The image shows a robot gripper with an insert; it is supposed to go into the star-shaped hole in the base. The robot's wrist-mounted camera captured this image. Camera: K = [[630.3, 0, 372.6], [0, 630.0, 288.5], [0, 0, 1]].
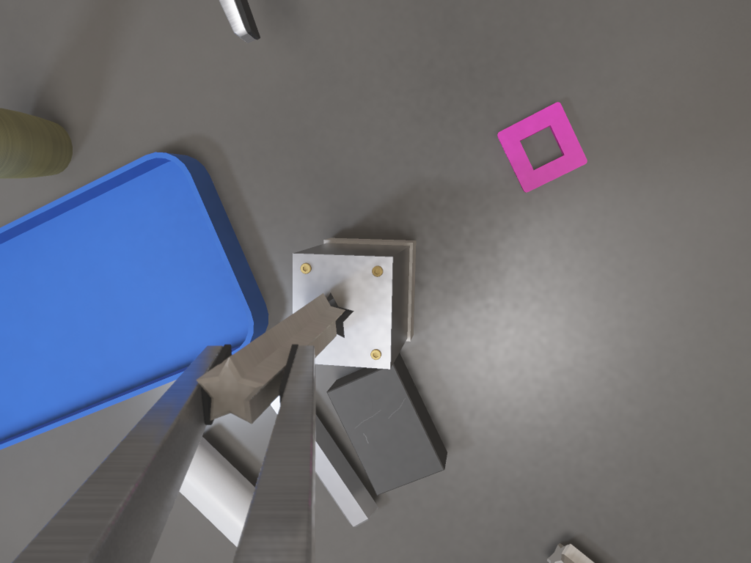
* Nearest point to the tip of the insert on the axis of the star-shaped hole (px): x=328, y=318
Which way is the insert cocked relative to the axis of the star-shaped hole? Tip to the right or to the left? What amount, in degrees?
Left, 1 degree
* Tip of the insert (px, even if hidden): x=323, y=315
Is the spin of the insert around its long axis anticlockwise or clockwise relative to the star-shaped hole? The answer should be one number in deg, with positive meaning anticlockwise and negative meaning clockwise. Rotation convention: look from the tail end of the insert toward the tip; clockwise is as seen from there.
0
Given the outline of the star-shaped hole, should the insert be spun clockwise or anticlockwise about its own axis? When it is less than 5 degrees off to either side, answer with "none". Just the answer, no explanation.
none
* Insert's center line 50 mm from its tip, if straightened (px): x=281, y=347
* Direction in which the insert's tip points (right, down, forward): [0.17, -0.16, 0.97]
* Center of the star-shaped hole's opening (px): x=330, y=317
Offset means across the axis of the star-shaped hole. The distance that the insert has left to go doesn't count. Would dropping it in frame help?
Yes
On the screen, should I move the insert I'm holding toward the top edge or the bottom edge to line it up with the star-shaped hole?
bottom
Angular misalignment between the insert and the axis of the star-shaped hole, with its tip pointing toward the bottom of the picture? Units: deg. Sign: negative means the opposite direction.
-1
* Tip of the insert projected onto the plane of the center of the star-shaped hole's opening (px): x=325, y=314
